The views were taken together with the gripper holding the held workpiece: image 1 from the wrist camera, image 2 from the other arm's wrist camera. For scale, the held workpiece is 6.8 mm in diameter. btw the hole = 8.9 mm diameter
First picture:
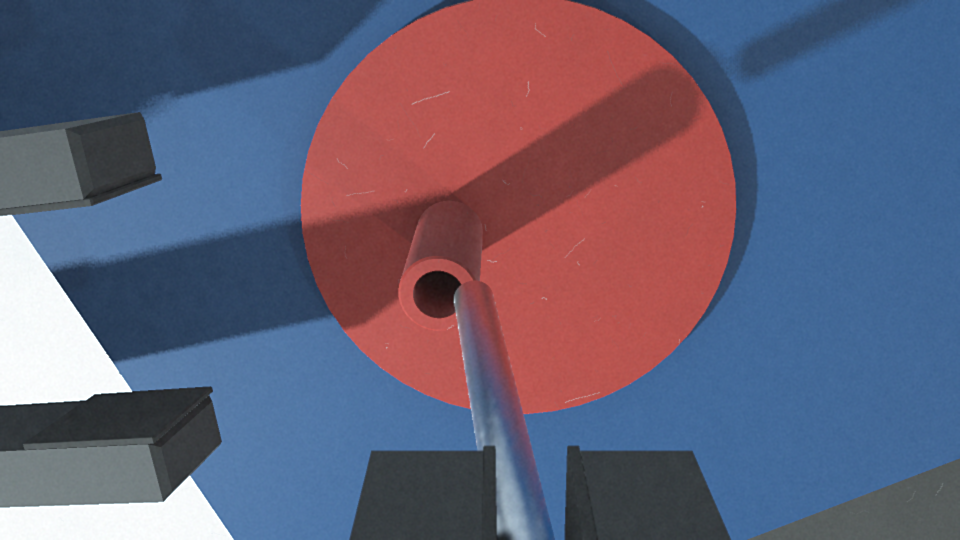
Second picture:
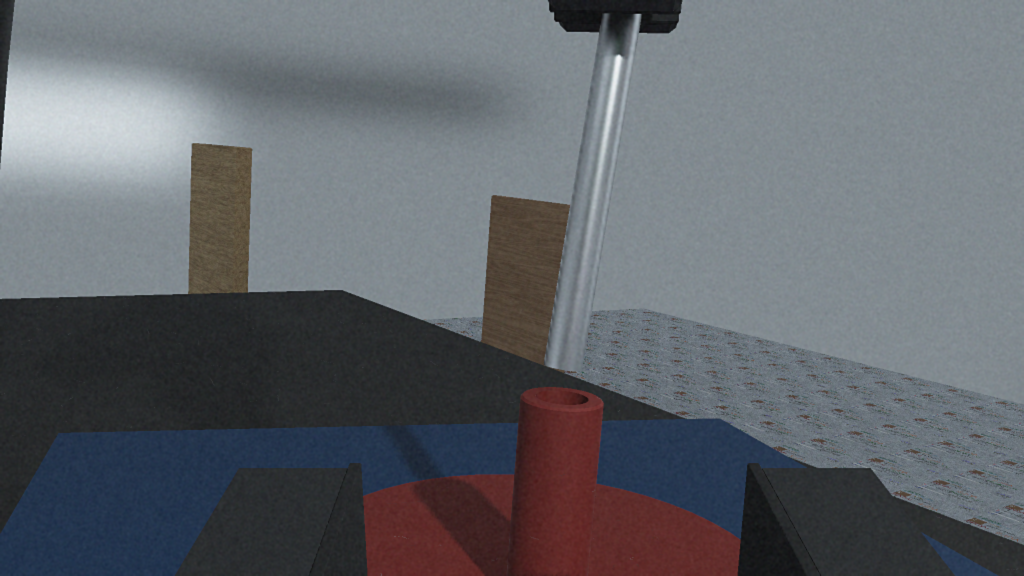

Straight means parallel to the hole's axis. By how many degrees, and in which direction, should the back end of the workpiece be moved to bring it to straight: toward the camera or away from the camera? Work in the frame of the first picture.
3°, toward the camera

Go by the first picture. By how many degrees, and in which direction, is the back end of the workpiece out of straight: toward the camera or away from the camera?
3°, away from the camera

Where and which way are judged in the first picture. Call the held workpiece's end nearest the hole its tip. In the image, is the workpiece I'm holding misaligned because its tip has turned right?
No

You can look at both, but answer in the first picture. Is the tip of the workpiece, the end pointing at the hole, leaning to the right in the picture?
No

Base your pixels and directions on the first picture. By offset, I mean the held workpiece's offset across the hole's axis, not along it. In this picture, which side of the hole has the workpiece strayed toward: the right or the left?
It has strayed toward the right.

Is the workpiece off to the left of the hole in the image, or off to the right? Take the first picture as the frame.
It's off to the right.

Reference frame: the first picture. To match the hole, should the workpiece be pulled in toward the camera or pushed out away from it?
Pushed out
